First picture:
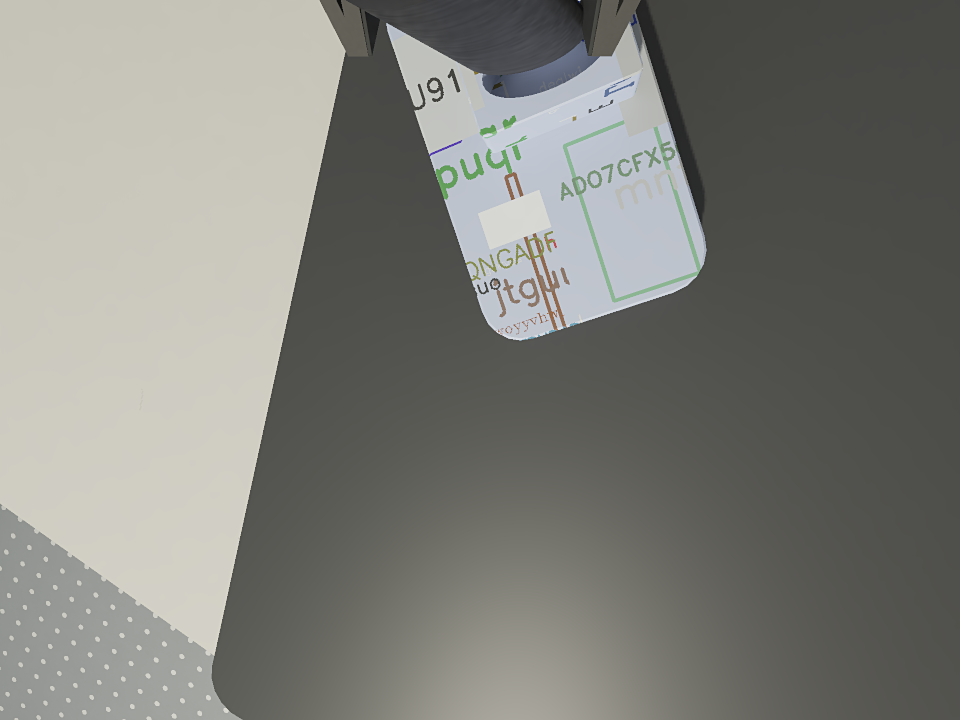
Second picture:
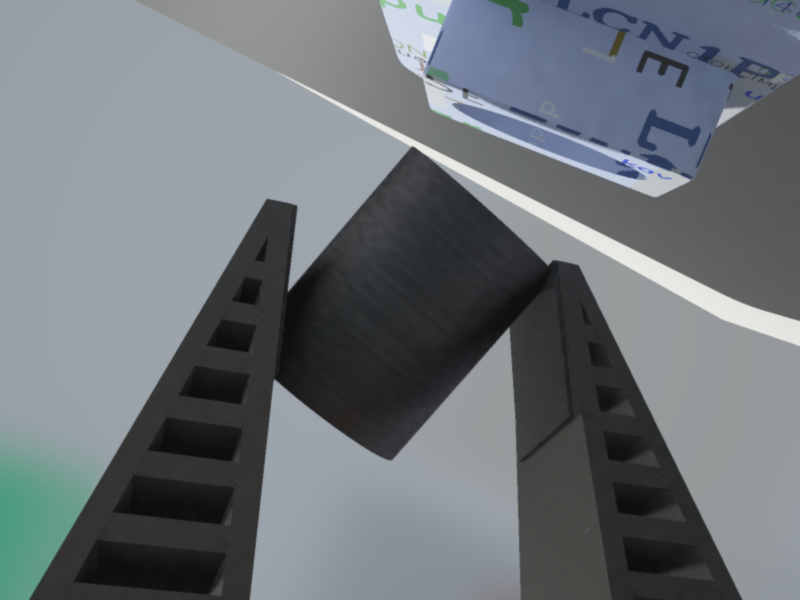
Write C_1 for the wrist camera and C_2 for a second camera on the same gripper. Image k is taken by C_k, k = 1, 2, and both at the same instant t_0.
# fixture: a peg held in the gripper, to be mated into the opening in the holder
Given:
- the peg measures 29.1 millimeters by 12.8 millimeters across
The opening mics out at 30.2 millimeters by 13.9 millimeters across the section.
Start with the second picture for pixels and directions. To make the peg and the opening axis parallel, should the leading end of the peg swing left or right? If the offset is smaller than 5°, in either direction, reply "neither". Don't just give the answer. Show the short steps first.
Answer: Leading end at [485, 211]
30 mm back along its center line: [352, 365]
If it were straight, that would be at [408, 400]
The difference has a component of 65.1 px left
At about 6.72 px/mm, that's 65.1 / 6.72 = 9.7 mm
Its rear end leans asin(9.7 / 30) = 19° that way, so its leading end points right
So: left
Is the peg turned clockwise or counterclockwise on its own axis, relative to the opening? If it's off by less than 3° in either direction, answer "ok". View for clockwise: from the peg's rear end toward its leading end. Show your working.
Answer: Across its leading end, its midline runs from [414, 147] to [552, 272]
Matched to the opening, that would run from [412, 149] to [559, 275]
So it's rolled about 19° clockwise
So: clockwise
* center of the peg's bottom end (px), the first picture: [519, 38]
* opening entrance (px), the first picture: [545, 57]
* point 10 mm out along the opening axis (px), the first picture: [542, 35]
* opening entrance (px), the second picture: [548, 141]
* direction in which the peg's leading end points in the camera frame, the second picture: [0.65, -0.75, -0.07]
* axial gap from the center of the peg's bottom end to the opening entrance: 12.8 mm
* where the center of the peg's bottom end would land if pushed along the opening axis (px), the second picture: [519, 130]
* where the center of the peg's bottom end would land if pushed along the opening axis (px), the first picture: [525, 65]
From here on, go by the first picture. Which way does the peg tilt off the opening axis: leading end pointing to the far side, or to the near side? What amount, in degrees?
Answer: 3° to the far side
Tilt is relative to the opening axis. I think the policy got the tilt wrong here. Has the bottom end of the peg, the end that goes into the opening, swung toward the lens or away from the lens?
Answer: away
